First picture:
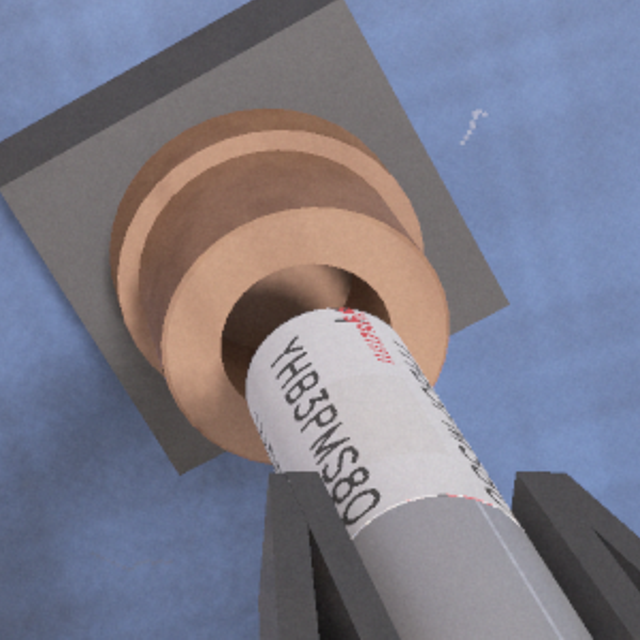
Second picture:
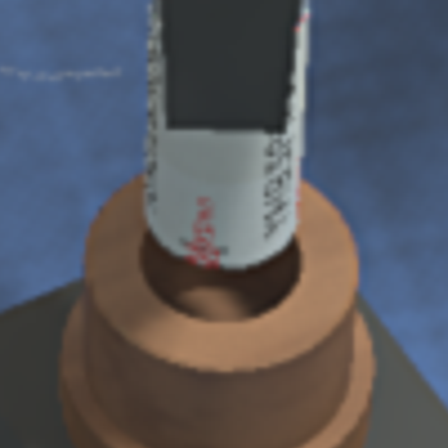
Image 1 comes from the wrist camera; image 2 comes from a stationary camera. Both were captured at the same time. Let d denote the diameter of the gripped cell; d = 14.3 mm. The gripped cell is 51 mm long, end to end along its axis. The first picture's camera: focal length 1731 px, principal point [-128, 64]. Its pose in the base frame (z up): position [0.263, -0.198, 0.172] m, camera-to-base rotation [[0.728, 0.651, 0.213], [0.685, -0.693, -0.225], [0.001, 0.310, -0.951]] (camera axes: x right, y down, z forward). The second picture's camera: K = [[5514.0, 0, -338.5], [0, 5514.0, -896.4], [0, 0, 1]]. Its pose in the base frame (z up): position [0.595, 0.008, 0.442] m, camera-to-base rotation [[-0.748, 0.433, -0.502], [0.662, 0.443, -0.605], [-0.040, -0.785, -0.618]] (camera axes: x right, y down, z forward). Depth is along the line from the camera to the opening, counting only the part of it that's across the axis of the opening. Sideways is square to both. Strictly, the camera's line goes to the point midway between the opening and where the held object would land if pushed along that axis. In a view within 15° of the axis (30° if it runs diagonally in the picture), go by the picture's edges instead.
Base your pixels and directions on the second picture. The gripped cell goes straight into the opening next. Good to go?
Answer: Yes. It's lined up and straight, so push it straight in.
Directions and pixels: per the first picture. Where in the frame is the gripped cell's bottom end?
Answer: [328, 381]
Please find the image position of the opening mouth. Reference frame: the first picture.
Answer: [306, 342]
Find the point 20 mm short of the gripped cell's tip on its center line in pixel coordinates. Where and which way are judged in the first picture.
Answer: [396, 510]
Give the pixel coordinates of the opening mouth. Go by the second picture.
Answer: [220, 258]
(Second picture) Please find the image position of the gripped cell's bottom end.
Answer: [221, 210]
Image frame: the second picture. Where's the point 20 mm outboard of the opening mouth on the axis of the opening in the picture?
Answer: [225, 116]
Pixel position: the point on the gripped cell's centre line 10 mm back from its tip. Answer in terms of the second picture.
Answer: [224, 139]
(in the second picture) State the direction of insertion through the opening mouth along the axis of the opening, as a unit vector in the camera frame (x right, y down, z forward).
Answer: [0.04, 0.79, 0.62]
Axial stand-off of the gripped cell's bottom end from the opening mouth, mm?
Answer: 7.1 mm
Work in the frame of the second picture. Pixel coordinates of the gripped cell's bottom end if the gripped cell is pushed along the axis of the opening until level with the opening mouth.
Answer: [219, 260]
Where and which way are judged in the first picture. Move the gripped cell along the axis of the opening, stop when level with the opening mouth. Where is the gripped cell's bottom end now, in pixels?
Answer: [308, 343]
